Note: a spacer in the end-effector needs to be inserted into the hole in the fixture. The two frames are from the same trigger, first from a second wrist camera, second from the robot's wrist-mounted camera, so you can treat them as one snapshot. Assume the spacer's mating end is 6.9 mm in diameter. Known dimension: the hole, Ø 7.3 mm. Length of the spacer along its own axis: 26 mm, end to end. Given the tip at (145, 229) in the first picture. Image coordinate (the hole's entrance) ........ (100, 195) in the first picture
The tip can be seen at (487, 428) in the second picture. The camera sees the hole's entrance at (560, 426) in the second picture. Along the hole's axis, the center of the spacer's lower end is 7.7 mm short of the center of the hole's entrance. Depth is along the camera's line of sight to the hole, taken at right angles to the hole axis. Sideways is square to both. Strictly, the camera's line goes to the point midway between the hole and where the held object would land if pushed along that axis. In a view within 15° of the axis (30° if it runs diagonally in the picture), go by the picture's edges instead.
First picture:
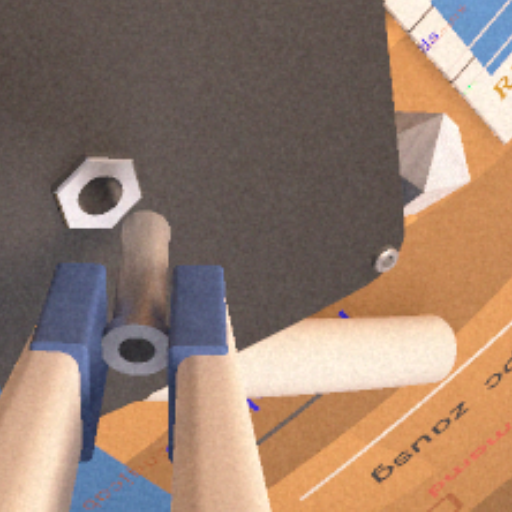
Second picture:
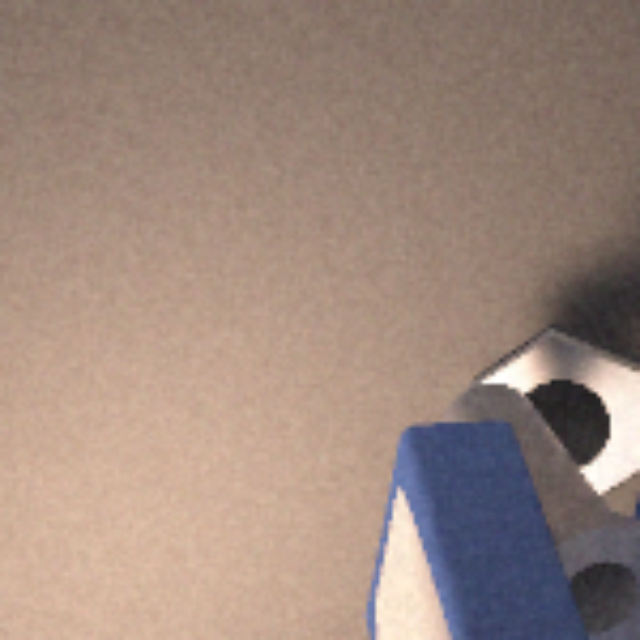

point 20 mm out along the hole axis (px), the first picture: (153, 276)
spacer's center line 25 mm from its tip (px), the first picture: (137, 344)
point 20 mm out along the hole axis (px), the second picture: (509, 531)
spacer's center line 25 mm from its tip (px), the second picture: (593, 590)
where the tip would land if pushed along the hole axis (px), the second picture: (508, 393)
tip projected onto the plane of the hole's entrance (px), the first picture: (126, 200)
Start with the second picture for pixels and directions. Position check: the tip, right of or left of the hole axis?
left
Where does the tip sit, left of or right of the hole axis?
left
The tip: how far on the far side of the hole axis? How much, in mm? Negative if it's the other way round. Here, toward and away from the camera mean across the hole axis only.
-1
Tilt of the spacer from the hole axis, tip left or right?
left
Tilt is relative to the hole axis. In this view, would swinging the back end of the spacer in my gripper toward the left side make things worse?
No
